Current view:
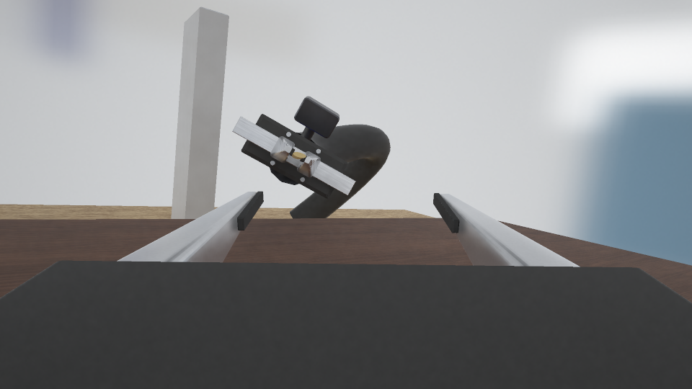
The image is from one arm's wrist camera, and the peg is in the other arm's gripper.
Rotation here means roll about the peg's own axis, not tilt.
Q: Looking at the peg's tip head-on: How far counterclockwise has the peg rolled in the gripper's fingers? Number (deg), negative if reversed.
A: 15
